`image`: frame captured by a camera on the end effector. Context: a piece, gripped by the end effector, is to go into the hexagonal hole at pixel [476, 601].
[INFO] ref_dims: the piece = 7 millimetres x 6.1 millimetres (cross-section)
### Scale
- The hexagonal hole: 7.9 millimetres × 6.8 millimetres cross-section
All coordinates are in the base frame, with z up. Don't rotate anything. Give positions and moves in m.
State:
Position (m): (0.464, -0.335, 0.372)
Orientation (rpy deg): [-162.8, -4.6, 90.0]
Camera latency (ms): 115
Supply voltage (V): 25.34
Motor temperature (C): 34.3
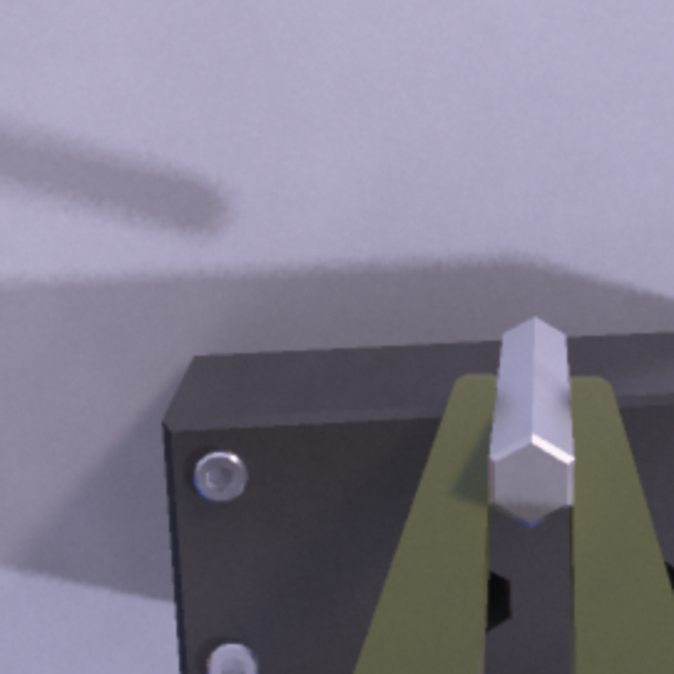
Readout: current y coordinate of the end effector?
-0.335 m
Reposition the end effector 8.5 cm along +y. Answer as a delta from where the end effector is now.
(0.000, 0.085, 0.000)
